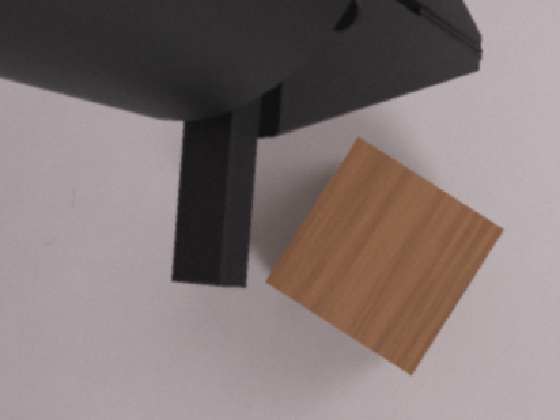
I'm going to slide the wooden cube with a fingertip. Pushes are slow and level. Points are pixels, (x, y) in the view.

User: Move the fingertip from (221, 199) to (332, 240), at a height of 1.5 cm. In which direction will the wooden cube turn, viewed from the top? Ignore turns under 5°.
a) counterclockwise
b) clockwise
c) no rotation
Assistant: c
